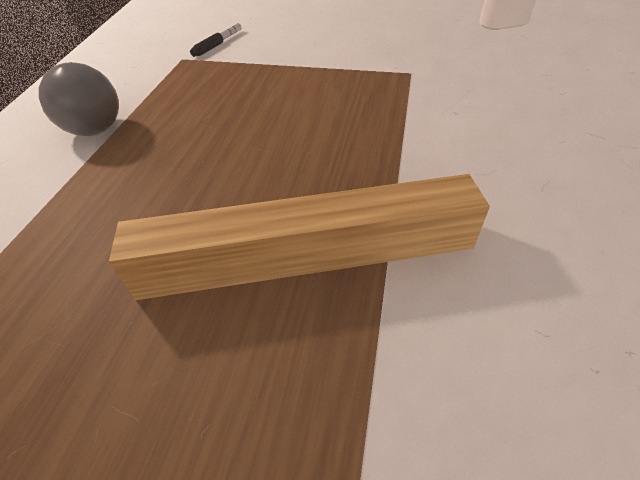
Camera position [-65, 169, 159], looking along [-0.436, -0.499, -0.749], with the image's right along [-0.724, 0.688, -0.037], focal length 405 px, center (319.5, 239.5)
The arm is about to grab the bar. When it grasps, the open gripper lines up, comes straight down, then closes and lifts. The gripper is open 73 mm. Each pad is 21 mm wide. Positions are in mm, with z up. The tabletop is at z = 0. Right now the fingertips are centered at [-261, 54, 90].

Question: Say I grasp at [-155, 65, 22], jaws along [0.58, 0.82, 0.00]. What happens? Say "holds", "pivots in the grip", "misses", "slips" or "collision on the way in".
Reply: slips
